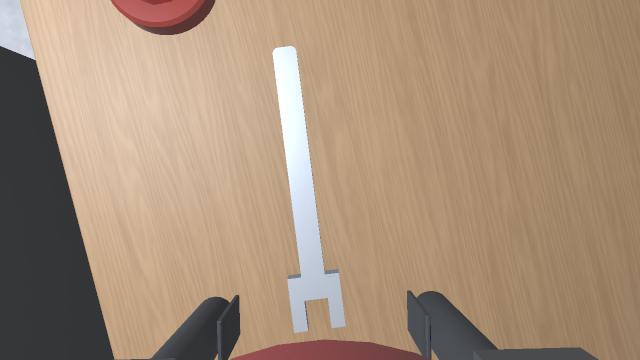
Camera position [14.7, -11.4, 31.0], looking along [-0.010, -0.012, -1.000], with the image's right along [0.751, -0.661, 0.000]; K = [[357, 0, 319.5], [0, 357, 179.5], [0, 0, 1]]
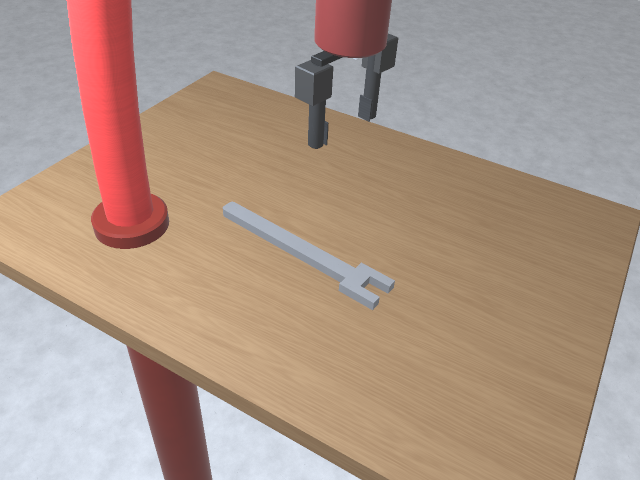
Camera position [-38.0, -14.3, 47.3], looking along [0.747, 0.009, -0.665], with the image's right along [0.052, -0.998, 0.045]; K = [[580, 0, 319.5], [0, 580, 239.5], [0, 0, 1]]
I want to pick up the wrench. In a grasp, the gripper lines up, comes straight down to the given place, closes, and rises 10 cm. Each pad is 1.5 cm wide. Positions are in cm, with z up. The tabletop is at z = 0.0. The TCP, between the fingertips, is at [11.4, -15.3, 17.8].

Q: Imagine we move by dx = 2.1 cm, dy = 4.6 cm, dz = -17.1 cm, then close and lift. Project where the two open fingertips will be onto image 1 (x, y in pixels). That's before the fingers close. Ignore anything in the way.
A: [267, 178] and [340, 176]

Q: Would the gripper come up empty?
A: No.
